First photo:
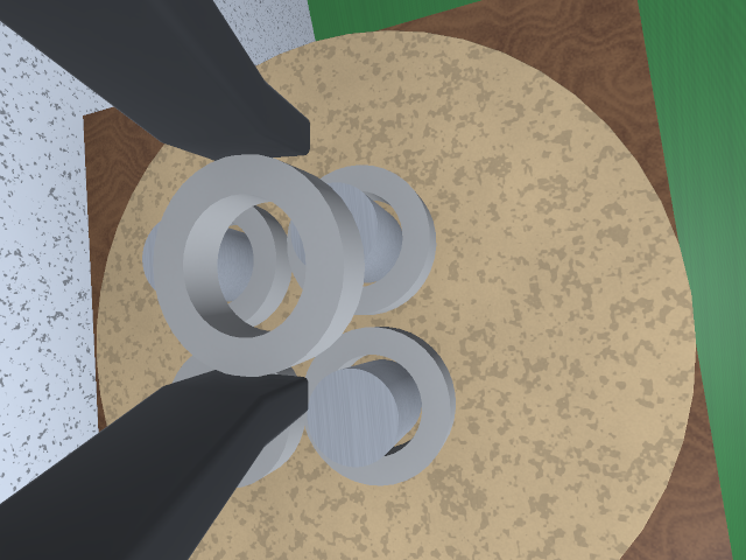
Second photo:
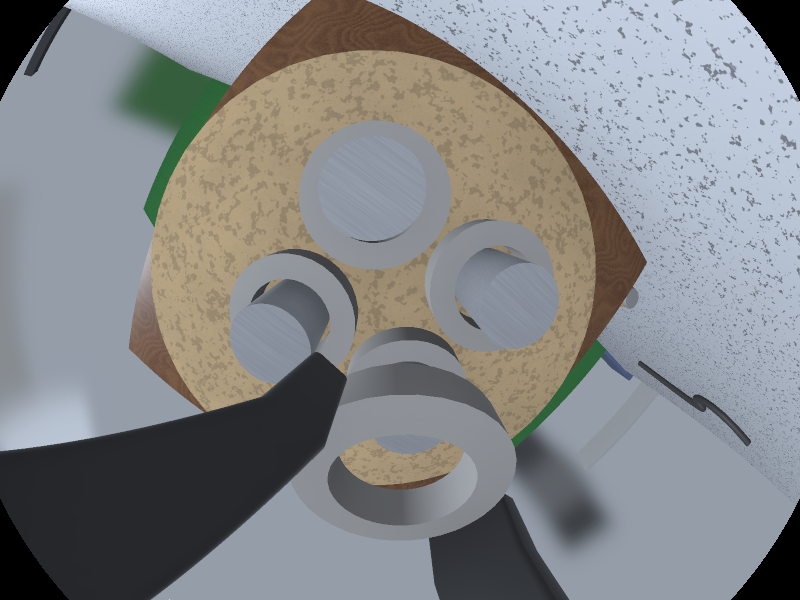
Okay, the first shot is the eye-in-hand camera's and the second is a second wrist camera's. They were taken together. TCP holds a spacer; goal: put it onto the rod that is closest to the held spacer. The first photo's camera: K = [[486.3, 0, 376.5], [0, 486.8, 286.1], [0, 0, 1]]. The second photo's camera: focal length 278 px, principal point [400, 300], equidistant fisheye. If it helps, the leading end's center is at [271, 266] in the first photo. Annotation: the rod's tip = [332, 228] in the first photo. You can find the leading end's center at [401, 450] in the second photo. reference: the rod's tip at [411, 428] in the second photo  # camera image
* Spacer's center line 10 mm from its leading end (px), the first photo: [246, 266]
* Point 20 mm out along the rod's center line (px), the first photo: [300, 213]
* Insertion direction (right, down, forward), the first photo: [0.29, 0.06, 0.96]
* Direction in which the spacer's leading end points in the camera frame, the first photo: [0.32, -0.03, 0.95]
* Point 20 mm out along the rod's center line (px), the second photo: [417, 478]
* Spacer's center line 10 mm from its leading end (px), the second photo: [402, 482]
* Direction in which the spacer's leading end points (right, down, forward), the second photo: [-0.02, -0.21, 0.98]
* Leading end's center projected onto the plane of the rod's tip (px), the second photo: [396, 397]
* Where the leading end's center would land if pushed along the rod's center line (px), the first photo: [309, 274]

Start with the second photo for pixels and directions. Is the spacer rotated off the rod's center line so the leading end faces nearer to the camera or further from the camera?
Further

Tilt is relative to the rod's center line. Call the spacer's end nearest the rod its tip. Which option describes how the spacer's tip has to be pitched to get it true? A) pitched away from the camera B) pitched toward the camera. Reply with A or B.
B

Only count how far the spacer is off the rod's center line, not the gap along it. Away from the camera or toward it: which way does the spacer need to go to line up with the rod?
away

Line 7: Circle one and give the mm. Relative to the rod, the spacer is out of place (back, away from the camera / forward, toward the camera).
Forward, toward the camera, 13.6 mm
